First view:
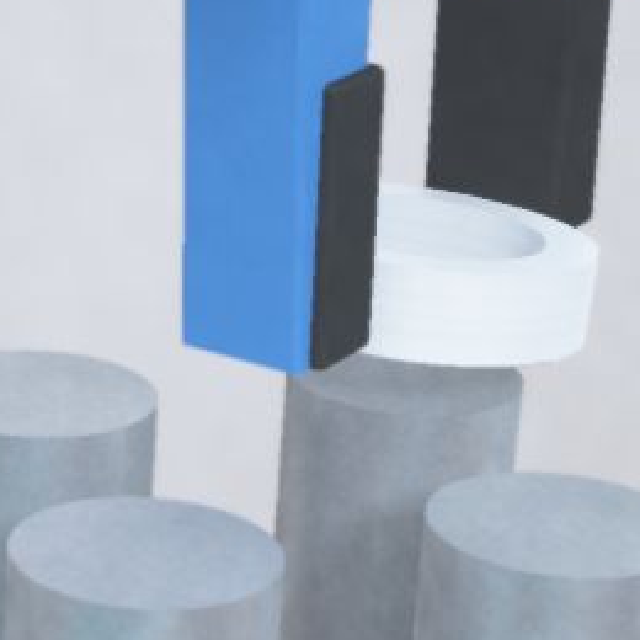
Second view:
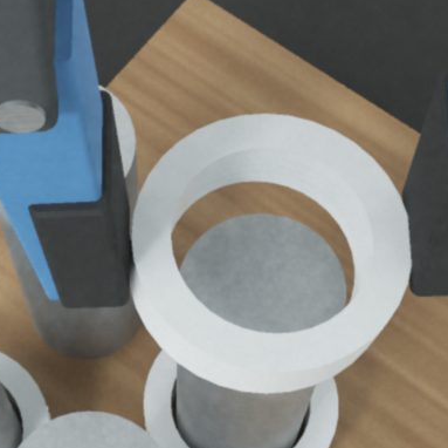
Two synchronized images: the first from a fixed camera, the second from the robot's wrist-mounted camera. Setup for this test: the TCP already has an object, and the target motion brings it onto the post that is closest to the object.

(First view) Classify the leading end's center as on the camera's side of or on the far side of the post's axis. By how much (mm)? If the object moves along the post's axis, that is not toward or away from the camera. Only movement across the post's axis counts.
0 mm
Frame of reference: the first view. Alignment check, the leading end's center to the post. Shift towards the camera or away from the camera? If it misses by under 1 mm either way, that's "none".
none
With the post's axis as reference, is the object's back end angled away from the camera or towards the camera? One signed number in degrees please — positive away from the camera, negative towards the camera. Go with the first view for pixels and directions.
4
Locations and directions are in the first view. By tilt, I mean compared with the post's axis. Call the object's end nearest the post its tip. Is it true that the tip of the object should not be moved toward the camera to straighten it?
Yes
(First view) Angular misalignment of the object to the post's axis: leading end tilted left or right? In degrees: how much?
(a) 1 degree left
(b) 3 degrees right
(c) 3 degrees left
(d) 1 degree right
c
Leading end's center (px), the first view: (401, 314)
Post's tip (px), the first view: (404, 372)
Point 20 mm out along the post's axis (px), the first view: (422, 177)
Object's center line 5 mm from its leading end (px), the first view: (409, 265)
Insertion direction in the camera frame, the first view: [-0.04, 0.93, 0.36]
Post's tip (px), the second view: (260, 289)
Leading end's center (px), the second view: (259, 267)
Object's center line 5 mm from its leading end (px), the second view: (266, 251)
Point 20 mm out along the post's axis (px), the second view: (272, 224)
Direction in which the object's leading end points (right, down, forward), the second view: [-0.01, 0.29, 0.96]
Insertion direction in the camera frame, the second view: [0.09, 0.30, 0.95]
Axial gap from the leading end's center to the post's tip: 6 mm
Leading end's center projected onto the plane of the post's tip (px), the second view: (256, 285)
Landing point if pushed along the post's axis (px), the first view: (396, 372)
